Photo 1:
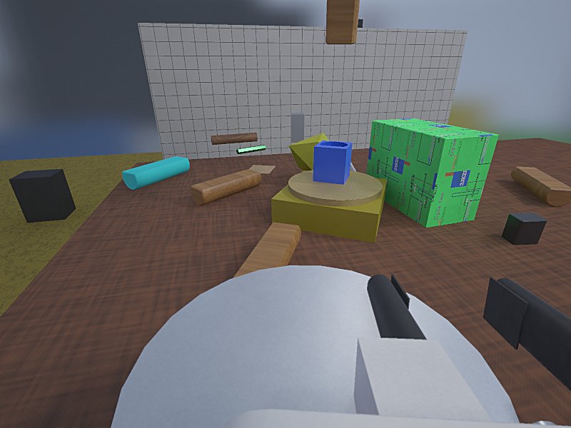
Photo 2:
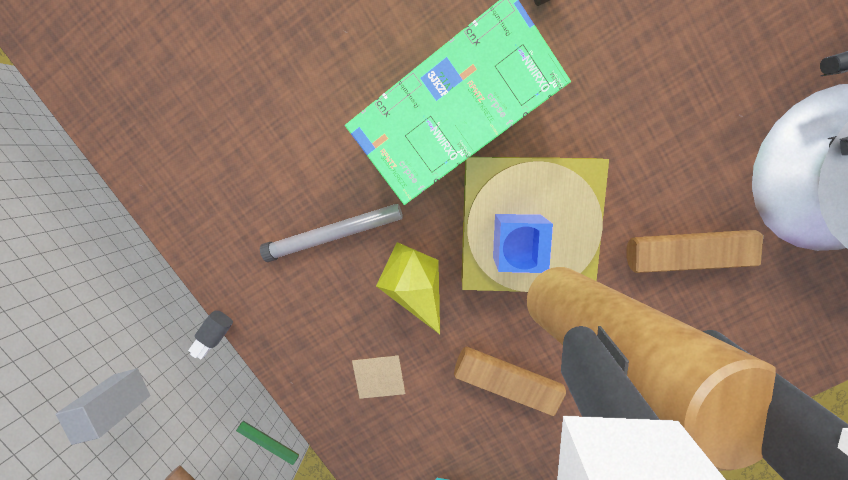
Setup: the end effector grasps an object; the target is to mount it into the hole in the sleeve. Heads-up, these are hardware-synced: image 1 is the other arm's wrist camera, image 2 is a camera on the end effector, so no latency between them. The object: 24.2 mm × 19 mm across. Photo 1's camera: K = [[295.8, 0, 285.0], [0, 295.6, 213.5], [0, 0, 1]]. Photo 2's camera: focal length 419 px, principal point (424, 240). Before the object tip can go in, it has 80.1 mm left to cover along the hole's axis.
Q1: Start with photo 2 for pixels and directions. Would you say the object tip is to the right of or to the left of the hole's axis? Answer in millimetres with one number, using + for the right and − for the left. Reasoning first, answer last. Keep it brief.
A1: Tip at (555, 297), hole at (525, 248)
Gap along the axis ≈ 80.1 mm
Pushed straight in, it lands at (521, 247)
Its miss has a component of 4.1 px to the left
Scale that way ≈ 1.79 px/mm
Offset = 4.1 / 1.79 = 2.3 mm
Final answer: -2.3

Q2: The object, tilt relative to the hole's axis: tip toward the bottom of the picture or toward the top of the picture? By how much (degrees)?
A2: down, 2 degrees

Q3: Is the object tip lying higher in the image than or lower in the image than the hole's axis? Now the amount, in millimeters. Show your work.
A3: Tip at (555, 297), hole at (525, 248)
Gap along the axis ≈ 80.1 mm
Pushed straight in, it lands at (521, 247)
Its miss has a component of 0.3 px toward the top of the picture
Scale that way ≈ 1.72 px/mm
Offset = 0.3 / 1.72 = 0.2 mm
Final answer: higher, 0.2 mm

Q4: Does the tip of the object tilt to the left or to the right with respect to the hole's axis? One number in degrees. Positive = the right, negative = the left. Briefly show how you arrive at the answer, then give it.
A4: Tip at (555, 297)
50 mm back along its center line: (643, 354)
If it were straight, that would be at (601, 362)
The difference has a component of 43.0 px to the right
At about 3.89 px/mm, that's 43.0 / 3.89 = 11.1 mm
Its back end leans asin(11.1 / 50) = 13° that way, so its tip points to the left
Final answer: -13

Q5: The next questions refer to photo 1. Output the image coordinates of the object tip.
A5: (340, 43)

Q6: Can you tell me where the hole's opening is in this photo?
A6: (333, 144)

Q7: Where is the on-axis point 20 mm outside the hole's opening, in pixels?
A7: (335, 121)

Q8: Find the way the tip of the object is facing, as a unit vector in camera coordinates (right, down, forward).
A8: [0.05, 0.79, 0.61]

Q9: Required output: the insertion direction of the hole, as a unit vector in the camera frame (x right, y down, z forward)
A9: [0.01, 0.91, 0.42]

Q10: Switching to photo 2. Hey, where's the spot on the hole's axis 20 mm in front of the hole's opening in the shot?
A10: (531, 257)

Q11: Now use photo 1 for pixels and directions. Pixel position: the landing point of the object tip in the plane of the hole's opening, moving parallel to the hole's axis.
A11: (334, 143)
